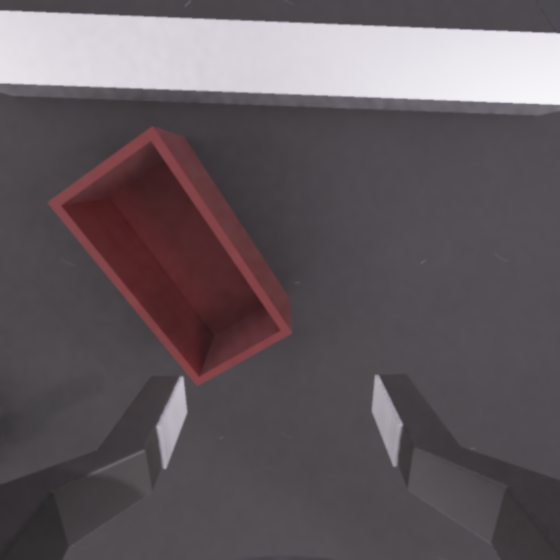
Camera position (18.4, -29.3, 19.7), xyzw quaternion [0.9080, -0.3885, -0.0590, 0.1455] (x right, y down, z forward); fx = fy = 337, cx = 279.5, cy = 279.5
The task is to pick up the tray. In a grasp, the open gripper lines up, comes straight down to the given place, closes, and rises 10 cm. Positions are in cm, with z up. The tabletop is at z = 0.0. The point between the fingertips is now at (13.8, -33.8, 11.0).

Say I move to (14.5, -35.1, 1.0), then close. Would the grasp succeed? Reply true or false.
true
